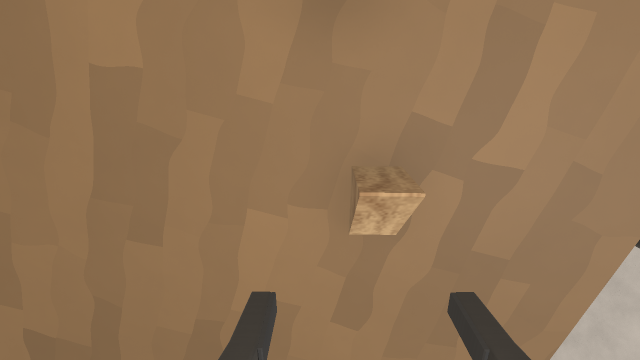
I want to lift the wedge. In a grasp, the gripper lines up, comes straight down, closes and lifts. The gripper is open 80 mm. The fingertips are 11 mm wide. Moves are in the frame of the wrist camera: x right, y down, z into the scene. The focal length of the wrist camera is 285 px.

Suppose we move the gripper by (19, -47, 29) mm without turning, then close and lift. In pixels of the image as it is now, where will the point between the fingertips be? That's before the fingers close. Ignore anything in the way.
(387, 198)

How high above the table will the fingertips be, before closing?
37 mm

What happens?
It's held firmly, and lifts cleanly.
